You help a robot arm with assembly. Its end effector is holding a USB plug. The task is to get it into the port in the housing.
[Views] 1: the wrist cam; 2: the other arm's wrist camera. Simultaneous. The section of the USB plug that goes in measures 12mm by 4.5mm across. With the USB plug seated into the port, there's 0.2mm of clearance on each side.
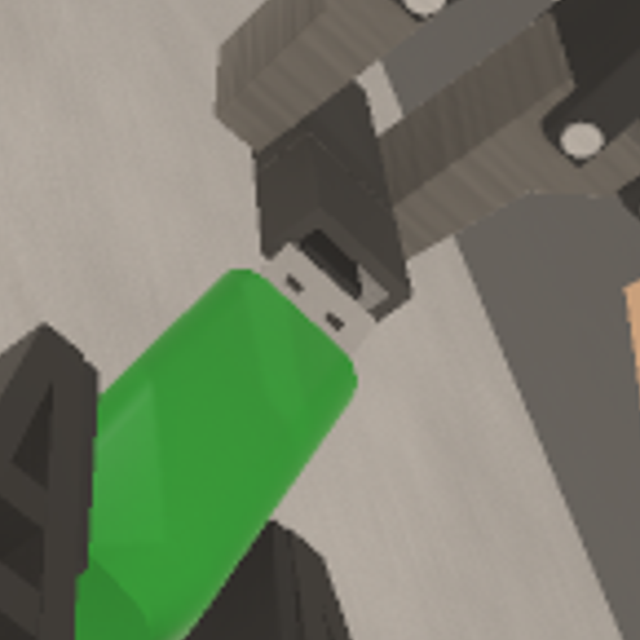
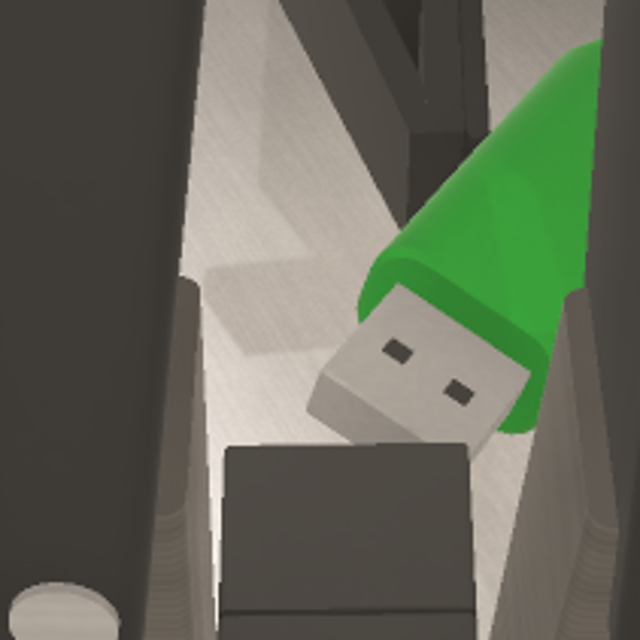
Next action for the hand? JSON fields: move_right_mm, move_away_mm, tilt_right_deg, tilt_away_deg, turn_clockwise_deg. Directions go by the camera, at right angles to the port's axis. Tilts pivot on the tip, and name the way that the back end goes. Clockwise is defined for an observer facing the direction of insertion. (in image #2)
{"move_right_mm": -2.5, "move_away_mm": -0.8, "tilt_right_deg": -28, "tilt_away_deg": -12, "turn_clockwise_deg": 17}
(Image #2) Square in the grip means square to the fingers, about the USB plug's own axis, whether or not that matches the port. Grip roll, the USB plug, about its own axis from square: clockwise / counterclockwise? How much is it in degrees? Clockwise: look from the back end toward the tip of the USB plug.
20° counterclockwise
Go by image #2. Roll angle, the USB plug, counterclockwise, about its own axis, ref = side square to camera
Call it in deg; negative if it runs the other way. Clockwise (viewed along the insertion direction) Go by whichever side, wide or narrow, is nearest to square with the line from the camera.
-10
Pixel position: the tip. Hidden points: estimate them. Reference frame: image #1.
[322, 294]
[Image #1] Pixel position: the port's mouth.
[337, 273]
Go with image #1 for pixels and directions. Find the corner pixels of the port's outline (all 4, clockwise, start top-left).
[284, 252], [317, 227], [390, 294], [356, 318]
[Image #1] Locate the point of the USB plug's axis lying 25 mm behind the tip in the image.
[223, 410]
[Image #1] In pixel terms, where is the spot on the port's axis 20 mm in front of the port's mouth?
[360, 415]
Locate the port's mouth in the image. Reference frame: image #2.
[346, 487]
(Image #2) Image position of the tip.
[381, 438]
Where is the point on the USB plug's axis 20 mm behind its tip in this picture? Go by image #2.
[499, 293]
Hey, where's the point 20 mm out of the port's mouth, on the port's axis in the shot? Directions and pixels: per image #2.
[344, 271]
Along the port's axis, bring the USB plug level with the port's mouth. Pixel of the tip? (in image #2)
[382, 493]
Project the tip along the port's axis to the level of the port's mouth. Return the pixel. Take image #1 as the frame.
[317, 263]
